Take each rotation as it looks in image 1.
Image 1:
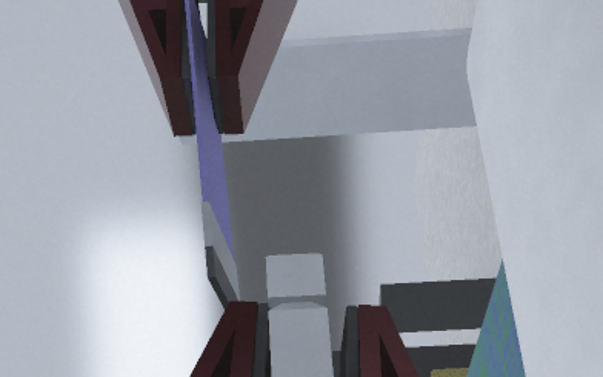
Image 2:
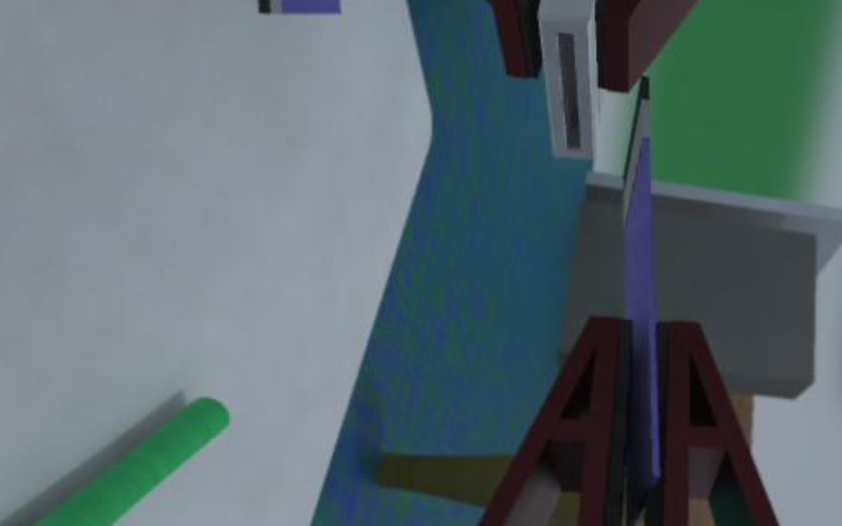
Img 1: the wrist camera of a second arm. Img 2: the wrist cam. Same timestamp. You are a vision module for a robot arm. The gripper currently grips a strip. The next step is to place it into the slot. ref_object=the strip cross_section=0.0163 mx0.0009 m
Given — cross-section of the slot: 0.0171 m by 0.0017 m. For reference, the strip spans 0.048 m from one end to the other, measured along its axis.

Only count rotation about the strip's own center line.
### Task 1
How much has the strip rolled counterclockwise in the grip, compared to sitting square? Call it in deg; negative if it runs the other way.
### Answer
7

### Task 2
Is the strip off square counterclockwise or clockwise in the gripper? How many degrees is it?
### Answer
7 degrees counterclockwise
